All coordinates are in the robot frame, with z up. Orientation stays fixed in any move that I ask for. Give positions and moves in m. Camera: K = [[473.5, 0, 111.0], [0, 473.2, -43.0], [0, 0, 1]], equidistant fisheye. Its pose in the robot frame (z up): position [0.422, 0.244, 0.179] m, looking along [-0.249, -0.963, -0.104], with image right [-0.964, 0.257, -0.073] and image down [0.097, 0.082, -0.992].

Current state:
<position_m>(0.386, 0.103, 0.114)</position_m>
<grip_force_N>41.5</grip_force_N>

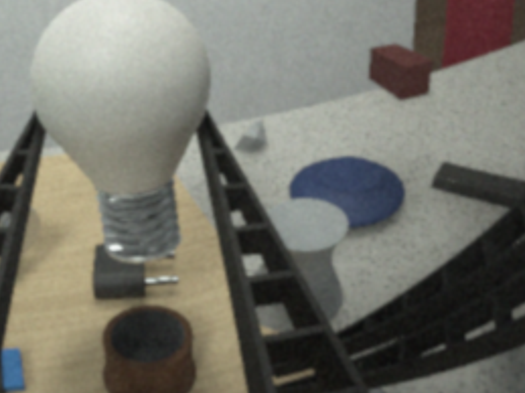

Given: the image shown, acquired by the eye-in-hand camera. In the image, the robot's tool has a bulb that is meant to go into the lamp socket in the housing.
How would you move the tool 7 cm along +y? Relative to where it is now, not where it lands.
(0.000, 0.070, 0.000)
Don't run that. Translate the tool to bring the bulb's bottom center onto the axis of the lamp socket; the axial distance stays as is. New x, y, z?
(0.389, 0.111, 0.114)
